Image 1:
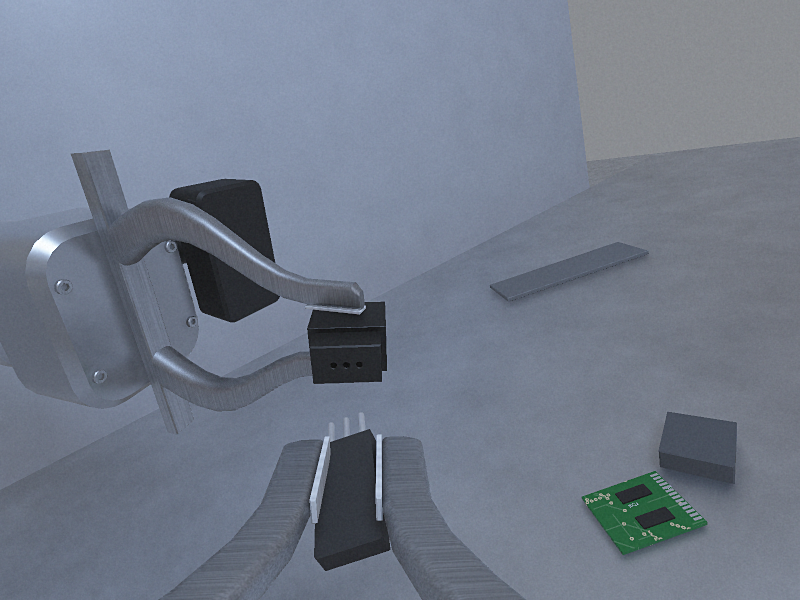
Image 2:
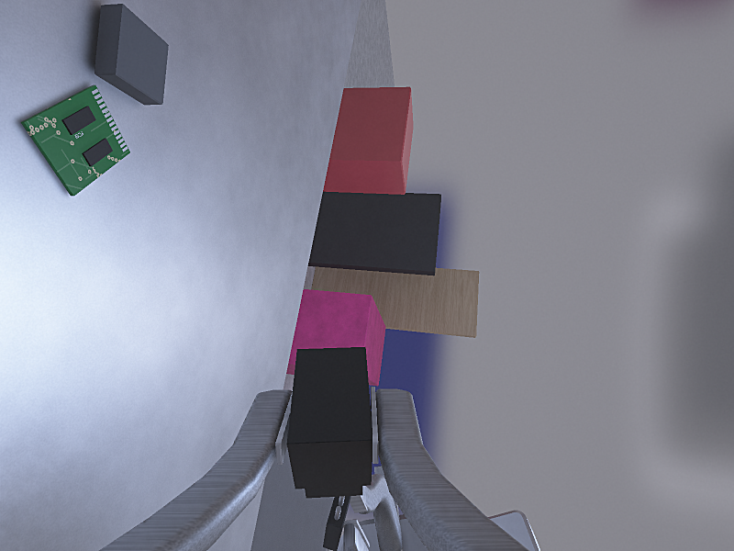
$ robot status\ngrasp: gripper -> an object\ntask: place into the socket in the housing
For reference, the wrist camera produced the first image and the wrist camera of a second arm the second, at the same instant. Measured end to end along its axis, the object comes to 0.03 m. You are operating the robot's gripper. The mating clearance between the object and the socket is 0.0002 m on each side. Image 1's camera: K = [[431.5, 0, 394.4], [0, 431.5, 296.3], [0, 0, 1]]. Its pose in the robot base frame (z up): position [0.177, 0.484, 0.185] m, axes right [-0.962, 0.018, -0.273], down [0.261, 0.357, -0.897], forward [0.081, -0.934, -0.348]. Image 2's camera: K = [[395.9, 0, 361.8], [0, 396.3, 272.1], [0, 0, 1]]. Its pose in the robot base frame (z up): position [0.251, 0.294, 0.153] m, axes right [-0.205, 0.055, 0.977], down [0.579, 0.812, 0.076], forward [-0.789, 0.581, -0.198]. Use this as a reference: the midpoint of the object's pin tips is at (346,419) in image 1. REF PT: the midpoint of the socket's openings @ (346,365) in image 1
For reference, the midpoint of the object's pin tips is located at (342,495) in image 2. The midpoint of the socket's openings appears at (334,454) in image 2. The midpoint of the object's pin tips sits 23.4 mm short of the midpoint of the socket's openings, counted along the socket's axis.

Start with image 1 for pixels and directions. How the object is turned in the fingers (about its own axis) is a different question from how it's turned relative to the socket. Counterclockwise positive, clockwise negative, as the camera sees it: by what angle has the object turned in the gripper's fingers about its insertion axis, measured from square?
17°
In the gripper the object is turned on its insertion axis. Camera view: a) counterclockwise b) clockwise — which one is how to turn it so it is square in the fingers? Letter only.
b
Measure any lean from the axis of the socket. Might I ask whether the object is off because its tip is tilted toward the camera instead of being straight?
Yes
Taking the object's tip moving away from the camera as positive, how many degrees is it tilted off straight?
-5°
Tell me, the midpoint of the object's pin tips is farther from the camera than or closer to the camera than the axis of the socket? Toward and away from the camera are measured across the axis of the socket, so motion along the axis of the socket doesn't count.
Closer
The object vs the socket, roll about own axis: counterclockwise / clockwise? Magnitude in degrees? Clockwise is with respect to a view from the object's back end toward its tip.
18° counterclockwise
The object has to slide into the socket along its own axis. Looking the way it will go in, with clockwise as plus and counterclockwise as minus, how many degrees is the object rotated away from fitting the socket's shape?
-18°
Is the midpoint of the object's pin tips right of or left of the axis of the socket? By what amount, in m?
0.0013 m right
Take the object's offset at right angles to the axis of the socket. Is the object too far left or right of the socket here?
right
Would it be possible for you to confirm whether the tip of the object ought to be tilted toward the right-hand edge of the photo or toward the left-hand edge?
It ought to be tilted toward the right-hand edge.
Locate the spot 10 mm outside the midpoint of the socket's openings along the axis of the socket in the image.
(343,387)
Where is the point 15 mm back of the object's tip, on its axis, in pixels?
(349,478)
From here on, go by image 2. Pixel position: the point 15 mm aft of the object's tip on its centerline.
(338,513)
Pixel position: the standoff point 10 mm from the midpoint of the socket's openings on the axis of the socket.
(336,476)
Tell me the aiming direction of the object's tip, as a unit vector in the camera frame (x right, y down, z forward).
[0.11, -0.74, -0.66]
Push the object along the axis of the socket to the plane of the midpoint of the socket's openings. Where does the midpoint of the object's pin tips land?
(340,448)
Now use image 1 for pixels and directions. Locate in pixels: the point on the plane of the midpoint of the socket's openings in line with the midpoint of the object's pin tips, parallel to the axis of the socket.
(351,361)
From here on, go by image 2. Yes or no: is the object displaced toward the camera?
No
